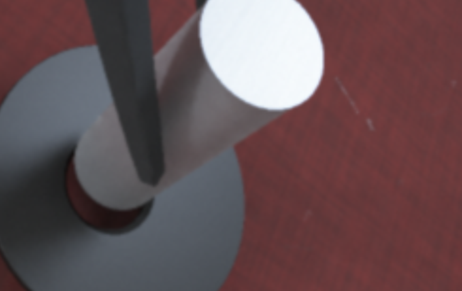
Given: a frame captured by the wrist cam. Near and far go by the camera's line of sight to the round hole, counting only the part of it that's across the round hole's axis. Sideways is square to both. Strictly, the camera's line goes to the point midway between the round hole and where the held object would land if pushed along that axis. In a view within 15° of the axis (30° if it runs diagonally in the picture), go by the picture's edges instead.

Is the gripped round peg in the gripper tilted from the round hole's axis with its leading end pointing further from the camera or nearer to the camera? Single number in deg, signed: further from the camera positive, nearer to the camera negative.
+7.8

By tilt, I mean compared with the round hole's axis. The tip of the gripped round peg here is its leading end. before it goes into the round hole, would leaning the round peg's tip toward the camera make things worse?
no

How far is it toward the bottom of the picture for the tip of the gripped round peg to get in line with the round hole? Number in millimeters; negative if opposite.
+5

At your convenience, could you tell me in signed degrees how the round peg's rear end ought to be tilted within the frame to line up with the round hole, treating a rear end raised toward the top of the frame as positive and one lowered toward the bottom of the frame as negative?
-5.4°

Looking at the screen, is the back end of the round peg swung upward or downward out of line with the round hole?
upward

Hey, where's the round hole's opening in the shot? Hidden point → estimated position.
[110, 183]

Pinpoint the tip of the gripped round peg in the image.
[119, 163]

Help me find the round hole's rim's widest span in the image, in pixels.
92

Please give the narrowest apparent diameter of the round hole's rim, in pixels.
78

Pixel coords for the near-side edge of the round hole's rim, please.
[74, 201]

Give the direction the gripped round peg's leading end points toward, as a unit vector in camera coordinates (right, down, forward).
[-0.51, 0.26, 0.82]

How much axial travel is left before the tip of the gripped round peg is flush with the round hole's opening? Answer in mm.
10 mm

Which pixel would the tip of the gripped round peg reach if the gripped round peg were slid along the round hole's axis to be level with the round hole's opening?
[105, 171]

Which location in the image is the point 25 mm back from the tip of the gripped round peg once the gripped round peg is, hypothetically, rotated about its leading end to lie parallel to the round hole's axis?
[159, 143]

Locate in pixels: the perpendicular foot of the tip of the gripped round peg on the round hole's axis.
[125, 176]
